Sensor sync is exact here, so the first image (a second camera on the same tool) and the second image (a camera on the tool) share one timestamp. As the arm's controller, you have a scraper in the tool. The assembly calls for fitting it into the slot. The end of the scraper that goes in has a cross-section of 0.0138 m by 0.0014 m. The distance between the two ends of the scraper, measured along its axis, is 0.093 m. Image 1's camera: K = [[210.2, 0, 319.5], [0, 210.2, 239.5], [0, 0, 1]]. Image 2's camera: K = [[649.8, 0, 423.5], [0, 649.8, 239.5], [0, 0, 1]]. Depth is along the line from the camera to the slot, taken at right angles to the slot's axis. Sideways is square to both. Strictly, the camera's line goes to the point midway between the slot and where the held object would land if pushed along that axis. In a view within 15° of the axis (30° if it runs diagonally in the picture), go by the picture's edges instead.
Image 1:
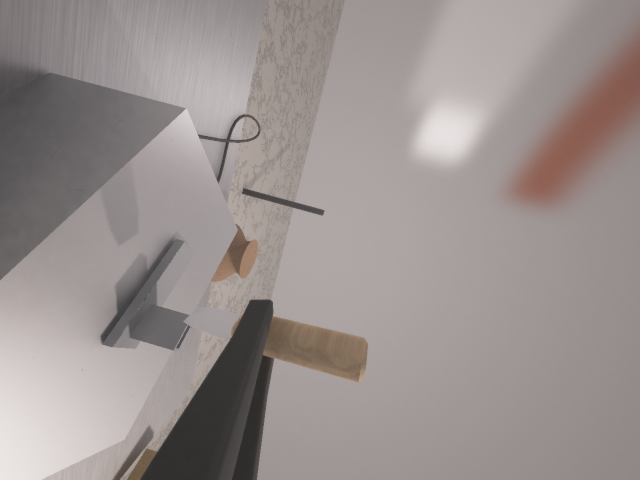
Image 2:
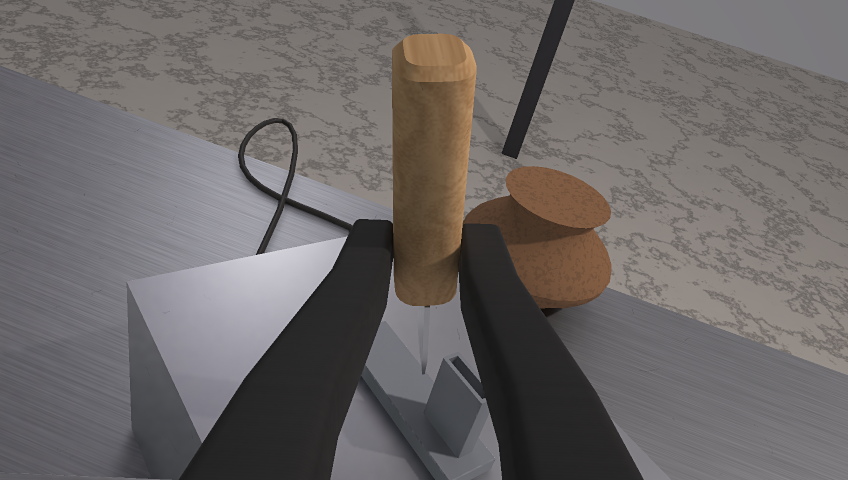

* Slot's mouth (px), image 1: (185, 333)
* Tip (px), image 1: (190, 314)
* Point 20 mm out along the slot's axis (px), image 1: (219, 342)
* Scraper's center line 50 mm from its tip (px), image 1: (275, 336)
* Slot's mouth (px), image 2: (469, 376)
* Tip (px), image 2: (421, 359)
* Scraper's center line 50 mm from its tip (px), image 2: (426, 226)
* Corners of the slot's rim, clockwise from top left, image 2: (448, 359), (457, 355), (491, 395), (482, 399)
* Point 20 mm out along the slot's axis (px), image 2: (490, 326)
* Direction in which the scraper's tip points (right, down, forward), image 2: [-0.03, 0.73, 0.69]
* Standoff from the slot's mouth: 3 mm
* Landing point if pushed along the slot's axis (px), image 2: (419, 366)
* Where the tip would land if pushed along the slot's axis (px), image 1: (185, 313)

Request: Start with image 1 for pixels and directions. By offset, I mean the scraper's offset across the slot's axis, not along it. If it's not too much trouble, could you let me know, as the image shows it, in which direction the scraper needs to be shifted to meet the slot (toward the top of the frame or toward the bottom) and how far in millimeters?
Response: Toward the bottom of the frame, 9 mm

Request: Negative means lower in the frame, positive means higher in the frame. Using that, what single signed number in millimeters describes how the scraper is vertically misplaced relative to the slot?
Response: +9 mm

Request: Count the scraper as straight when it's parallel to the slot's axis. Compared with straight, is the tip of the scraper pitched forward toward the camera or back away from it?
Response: The tip is pitched back away from the camera.

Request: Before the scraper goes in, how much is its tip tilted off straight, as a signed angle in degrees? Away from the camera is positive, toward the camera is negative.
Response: +14.3°

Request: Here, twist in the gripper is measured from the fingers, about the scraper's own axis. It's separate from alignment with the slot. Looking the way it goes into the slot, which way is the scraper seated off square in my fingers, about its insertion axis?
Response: Counterclockwise

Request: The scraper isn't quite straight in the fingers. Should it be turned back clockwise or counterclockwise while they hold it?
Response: It should be turned back clockwise, 7.2 degrees.

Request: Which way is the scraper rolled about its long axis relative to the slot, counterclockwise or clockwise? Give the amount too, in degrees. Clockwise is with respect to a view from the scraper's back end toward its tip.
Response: Clockwise, 28.6°

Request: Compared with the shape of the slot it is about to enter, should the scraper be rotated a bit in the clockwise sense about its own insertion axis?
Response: No

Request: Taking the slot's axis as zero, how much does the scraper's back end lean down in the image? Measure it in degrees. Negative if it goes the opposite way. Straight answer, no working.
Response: -0.6

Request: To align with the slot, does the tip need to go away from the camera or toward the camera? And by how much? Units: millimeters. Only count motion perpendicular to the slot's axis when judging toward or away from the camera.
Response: Away, 12 mm

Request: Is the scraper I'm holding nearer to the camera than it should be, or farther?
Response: It's nearer than it should be.

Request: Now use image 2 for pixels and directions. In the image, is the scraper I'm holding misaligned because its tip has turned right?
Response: Yes

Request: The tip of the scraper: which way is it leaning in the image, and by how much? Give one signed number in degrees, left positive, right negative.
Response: -9.1°
